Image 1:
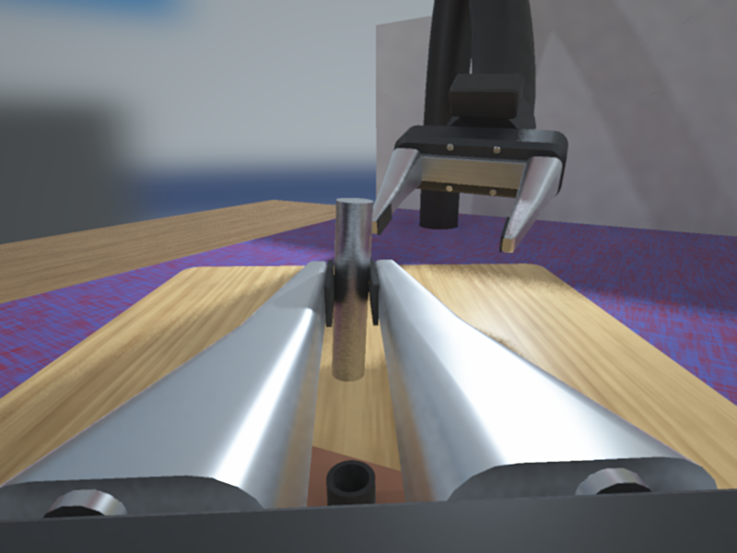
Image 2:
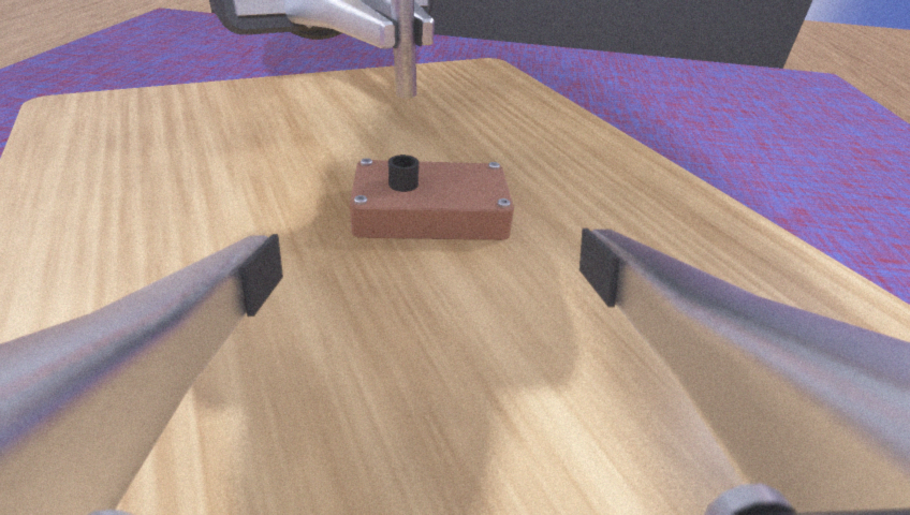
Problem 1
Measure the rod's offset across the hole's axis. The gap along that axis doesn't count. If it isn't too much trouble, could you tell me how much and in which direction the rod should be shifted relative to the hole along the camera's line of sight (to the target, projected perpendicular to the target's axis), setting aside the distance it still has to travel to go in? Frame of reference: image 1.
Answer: 2.5 mm toward the camera
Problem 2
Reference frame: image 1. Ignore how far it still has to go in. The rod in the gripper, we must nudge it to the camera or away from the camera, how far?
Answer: To the camera, 2.5 mm.
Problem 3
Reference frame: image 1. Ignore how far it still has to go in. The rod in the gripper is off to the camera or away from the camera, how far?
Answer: Away from the camera, 2.5 mm.
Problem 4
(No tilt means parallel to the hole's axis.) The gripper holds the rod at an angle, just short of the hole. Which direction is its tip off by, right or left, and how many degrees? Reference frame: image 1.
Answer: Left, 3 degrees
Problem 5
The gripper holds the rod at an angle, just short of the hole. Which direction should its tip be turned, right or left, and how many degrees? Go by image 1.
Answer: Right, 3 degrees
